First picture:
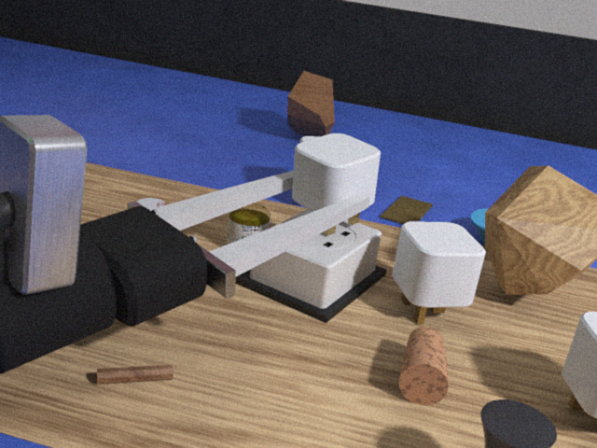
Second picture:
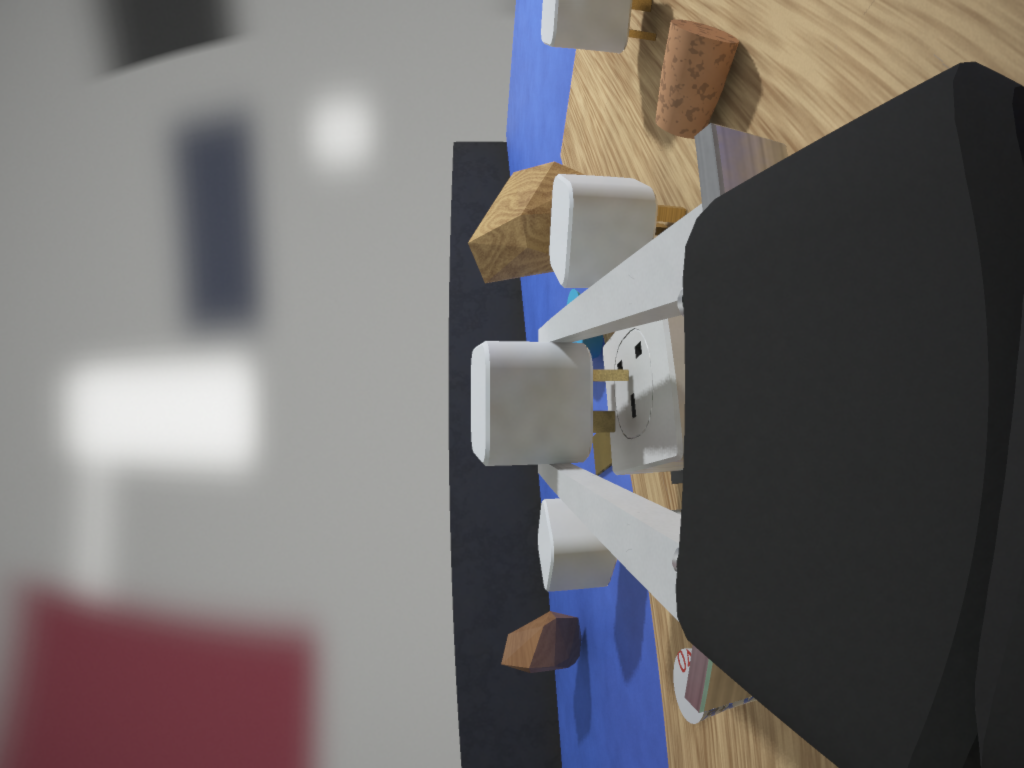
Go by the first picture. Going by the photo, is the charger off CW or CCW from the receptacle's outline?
It's off 14° CW.

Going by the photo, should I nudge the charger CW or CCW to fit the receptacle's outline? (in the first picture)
Nudge it 14° CCW.

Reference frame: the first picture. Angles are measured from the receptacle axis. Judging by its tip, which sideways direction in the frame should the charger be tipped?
Left

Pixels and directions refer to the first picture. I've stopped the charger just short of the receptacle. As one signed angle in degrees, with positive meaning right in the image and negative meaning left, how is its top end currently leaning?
-3°

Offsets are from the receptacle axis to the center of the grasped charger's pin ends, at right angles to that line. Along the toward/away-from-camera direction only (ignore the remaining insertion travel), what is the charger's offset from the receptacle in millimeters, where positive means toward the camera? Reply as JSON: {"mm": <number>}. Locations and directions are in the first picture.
{"mm": -13.1}

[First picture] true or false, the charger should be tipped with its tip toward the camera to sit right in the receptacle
true

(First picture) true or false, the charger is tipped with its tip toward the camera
false

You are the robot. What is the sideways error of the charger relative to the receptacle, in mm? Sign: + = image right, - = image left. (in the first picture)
+3.3 mm

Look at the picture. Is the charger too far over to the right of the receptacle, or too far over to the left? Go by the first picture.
right

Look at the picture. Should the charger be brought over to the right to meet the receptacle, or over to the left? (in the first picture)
left
